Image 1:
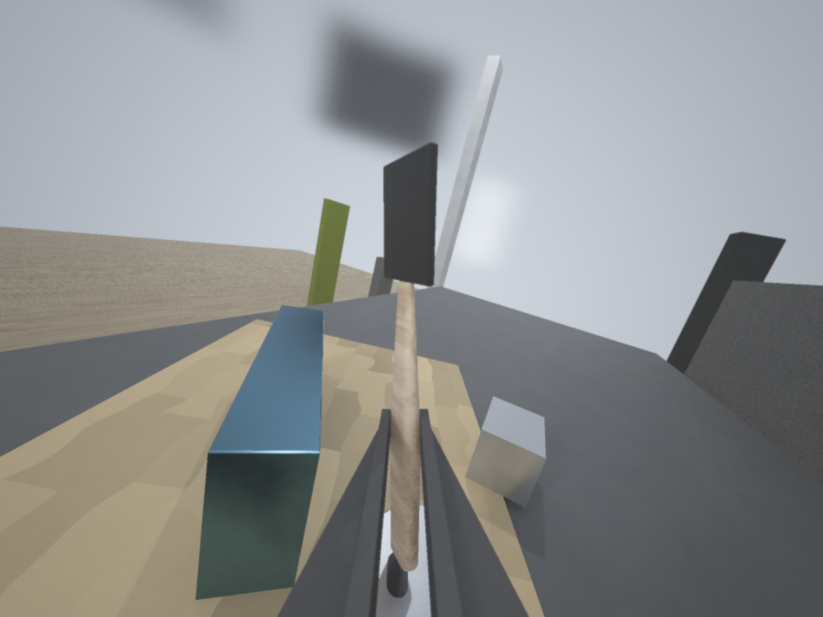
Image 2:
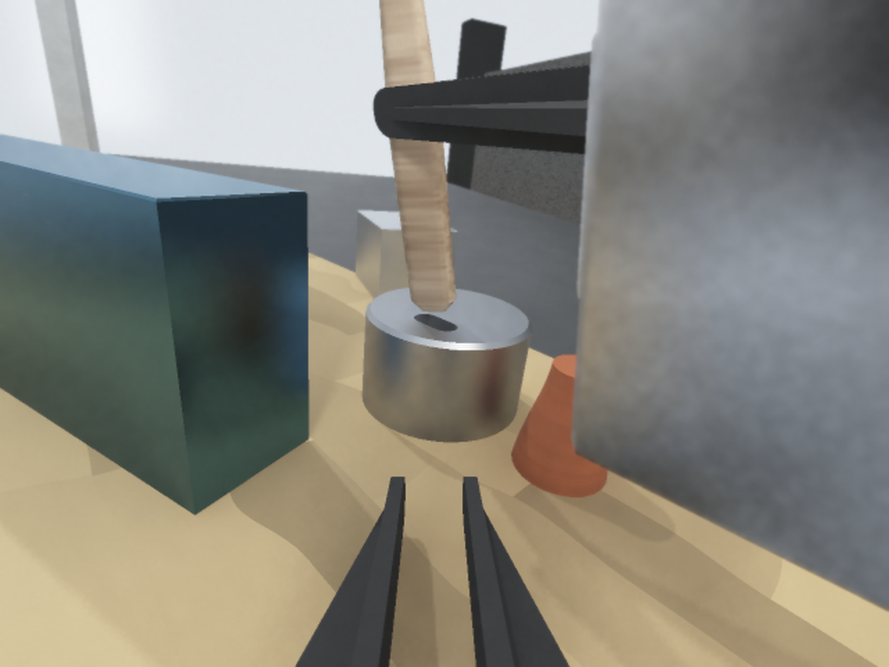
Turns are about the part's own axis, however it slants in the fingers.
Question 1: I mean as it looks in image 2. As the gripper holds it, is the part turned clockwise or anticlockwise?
Anticlockwise

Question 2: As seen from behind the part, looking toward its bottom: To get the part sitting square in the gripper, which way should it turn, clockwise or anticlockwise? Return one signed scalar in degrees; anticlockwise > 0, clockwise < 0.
-30

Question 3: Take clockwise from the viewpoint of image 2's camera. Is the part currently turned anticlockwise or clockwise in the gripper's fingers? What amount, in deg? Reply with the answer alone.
Anticlockwise, 30 degrees
